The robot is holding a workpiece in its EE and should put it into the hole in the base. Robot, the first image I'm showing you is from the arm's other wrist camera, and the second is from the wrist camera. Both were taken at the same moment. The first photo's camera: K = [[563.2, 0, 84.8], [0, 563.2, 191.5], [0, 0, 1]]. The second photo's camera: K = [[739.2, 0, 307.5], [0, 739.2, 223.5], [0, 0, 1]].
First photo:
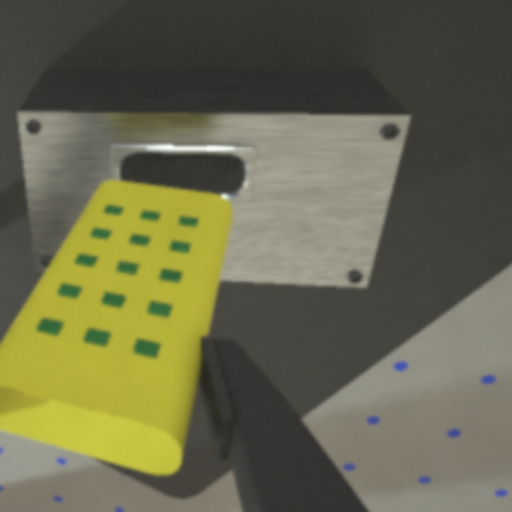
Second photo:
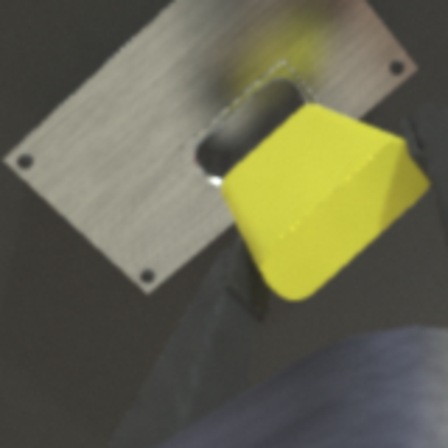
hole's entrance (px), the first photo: (181, 175)
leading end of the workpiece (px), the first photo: (162, 206)
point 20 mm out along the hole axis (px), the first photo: (181, 204)
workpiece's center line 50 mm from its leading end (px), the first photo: (117, 314)
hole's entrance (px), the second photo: (250, 131)
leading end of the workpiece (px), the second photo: (278, 158)
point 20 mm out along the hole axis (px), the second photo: (250, 147)
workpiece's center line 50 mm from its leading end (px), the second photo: (313, 190)
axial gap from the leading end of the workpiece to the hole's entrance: 3.14 cm
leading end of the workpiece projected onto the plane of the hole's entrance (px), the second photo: (274, 132)
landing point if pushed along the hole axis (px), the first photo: (164, 160)
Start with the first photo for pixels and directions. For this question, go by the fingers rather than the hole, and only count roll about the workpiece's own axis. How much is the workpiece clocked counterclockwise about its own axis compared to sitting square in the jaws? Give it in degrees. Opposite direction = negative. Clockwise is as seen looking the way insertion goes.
0.2
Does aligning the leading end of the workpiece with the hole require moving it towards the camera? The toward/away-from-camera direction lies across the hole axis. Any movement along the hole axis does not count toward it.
no
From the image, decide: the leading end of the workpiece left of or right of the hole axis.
left
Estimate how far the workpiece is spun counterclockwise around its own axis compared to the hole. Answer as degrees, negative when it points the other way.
-0.9
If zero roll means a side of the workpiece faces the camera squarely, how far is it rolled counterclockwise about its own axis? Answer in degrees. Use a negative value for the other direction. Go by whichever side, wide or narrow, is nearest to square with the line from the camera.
16.8
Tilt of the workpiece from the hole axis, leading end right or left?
right
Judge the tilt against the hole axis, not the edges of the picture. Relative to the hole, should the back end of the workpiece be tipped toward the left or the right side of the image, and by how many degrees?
Toward the right side, 10.8 degrees
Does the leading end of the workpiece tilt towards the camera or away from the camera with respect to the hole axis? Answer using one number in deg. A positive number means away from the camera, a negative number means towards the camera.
-0.4
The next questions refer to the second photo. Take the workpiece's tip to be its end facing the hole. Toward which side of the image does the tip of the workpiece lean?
Left
